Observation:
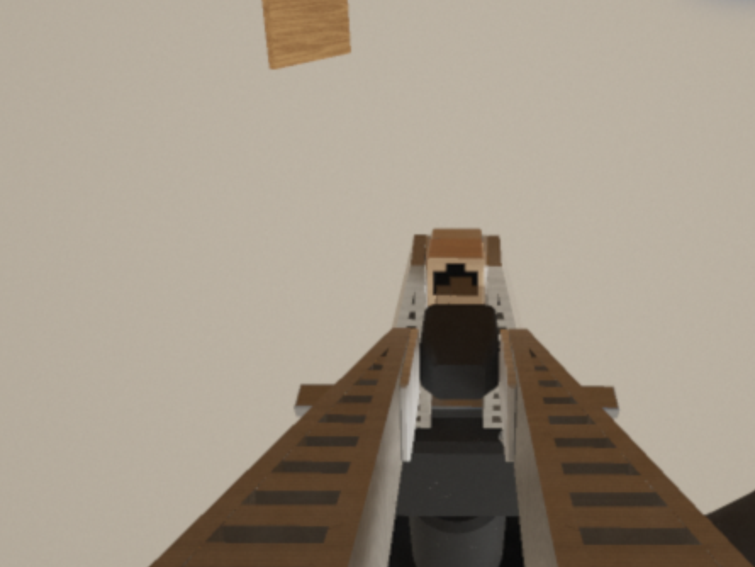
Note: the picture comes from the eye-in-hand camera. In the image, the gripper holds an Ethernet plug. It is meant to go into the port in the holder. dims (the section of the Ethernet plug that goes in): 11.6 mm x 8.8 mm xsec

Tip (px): (461, 298)
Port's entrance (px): (455, 283)
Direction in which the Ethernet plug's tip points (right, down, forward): [0.00, -0.31, 0.95]
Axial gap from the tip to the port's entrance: 9.5 mm
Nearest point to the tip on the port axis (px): (454, 297)
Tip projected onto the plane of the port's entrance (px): (461, 283)
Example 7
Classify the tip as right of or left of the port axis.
Right
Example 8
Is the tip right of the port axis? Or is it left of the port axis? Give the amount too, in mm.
1.5 mm right
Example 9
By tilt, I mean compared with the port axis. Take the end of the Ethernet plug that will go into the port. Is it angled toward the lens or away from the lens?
Toward the lens
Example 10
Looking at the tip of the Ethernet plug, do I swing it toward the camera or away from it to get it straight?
Away
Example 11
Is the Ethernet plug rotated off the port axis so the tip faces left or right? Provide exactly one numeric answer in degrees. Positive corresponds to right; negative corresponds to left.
0
